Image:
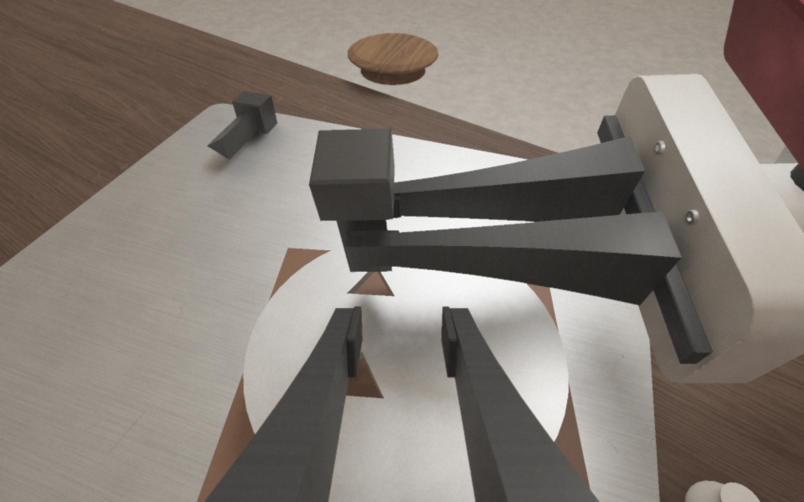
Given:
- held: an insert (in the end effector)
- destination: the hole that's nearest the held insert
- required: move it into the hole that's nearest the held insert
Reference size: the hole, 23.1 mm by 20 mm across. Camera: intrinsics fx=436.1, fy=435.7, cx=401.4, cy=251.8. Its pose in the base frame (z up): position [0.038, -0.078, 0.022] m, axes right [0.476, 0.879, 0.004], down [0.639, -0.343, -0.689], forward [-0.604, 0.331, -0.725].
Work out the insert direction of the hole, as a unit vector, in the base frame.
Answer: [0.00, 0.00, -1.00]
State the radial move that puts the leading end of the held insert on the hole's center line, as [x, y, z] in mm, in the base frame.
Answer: [1.2, -1.0, 0.0]
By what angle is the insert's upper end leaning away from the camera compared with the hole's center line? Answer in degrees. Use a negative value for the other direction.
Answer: -9
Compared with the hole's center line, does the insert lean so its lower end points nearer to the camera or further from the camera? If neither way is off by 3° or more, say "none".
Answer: Further
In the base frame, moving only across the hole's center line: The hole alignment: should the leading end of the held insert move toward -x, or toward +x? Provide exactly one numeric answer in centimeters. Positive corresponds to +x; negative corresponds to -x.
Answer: 0.12
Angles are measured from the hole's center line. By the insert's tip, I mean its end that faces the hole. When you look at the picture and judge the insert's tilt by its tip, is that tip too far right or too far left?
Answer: The tip is too far right.
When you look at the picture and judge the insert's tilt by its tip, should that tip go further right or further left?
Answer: The tip should go further left.
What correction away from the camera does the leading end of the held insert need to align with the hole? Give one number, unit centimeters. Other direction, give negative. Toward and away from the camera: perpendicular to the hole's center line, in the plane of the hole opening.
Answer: -0.15
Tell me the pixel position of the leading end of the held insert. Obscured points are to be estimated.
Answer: (372, 262)
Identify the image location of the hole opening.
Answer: (372, 284)
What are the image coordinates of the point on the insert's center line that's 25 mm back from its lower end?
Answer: (365, 228)
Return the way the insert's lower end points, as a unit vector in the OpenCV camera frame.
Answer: [0.05, 0.57, 0.82]
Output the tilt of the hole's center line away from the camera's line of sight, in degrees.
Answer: 39
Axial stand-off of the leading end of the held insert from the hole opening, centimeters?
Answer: 1.38 cm
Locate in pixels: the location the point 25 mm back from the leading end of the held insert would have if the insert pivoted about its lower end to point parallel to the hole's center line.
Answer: (369, 221)
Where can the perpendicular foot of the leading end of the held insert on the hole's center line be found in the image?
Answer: (371, 264)
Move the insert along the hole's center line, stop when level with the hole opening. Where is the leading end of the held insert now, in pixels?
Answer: (373, 281)
